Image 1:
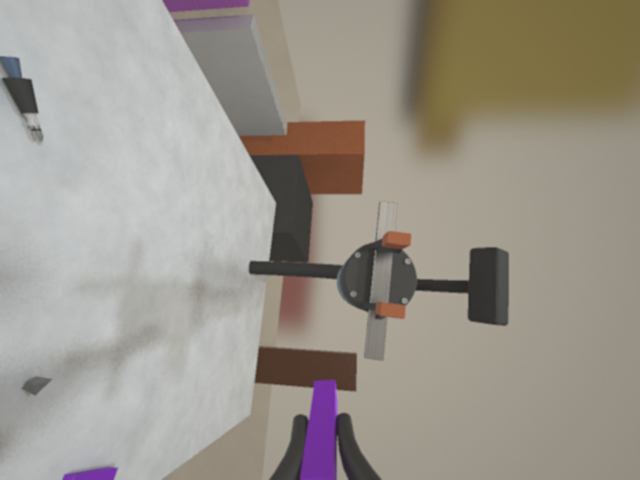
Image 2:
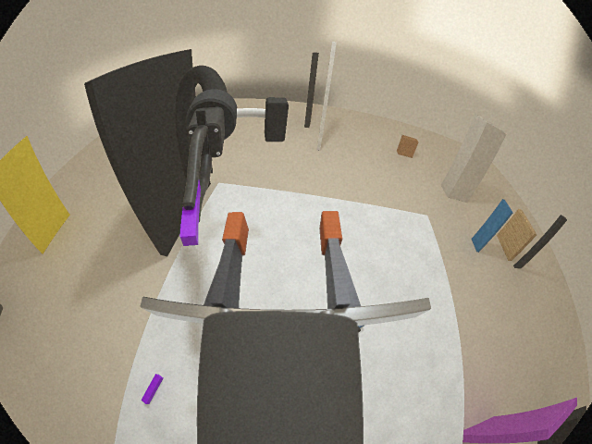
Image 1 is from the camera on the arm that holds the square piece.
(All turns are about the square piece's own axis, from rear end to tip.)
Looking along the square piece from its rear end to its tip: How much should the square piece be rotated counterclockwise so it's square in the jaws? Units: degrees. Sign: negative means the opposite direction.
-4

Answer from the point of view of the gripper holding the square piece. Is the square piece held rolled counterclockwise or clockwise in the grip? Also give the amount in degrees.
4° counterclockwise
